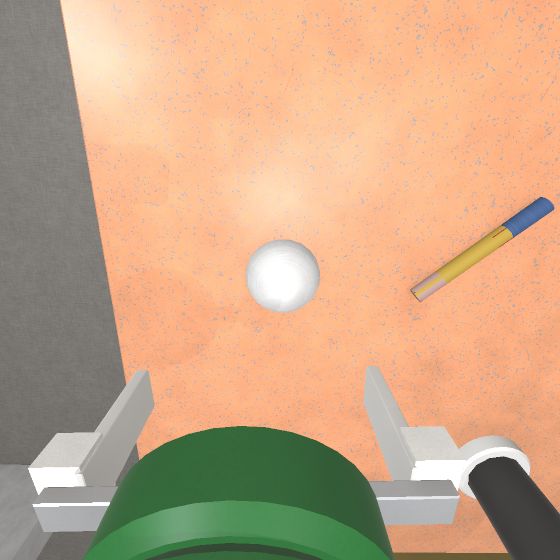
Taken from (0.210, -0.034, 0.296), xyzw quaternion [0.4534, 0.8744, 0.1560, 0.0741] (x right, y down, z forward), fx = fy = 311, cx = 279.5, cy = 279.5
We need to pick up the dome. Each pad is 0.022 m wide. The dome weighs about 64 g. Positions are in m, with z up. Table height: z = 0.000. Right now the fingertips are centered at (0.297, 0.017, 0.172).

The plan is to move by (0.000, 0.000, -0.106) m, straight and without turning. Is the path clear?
Yes.
